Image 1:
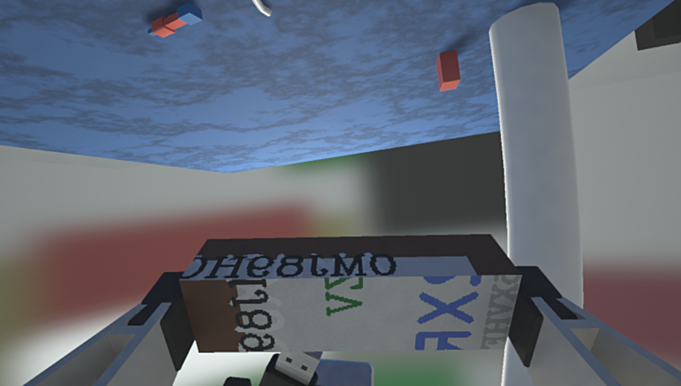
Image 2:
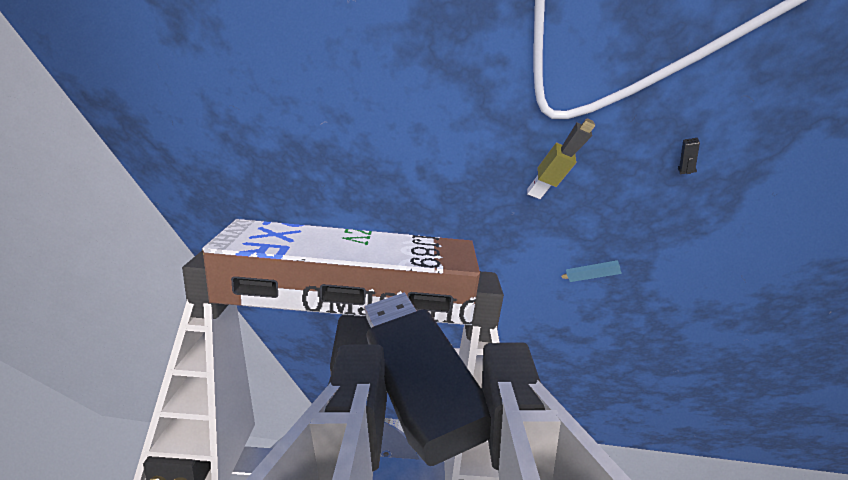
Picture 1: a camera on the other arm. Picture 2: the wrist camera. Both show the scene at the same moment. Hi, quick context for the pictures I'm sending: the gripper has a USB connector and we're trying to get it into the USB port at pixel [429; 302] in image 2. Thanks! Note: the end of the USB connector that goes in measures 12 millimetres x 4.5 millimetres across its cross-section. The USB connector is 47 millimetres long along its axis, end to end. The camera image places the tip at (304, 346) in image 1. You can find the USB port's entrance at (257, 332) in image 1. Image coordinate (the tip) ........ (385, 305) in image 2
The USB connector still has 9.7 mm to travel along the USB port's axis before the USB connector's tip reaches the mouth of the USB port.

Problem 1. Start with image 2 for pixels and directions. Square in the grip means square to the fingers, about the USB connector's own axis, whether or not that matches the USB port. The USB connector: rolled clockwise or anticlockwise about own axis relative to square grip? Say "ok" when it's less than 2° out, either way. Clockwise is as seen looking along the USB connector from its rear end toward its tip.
Anticlockwise

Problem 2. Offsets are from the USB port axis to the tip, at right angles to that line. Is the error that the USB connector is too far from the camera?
No

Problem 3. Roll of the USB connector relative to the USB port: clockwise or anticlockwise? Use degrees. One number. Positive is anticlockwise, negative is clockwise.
+14

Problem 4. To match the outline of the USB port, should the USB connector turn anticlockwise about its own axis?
No

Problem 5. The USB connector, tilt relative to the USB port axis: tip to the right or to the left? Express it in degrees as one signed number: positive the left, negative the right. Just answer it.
+22

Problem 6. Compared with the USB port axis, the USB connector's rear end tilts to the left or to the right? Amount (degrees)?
Right, 22°

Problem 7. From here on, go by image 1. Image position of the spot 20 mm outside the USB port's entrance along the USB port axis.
(265, 380)

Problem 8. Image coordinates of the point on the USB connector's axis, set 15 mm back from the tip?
(290, 377)

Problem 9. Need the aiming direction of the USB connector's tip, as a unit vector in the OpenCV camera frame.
[0.35, -0.86, -0.38]

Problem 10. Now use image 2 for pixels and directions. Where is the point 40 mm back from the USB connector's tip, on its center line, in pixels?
(444, 413)

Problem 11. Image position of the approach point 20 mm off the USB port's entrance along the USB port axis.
(429, 343)

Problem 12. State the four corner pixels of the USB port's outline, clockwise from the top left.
(409, 293), (451, 296), (449, 311), (408, 307)

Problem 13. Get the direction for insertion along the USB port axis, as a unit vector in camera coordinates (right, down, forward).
[0.01, -0.40, 0.92]

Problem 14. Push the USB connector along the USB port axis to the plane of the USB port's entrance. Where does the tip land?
(388, 287)

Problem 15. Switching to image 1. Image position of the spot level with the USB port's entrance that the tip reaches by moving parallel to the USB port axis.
(302, 322)
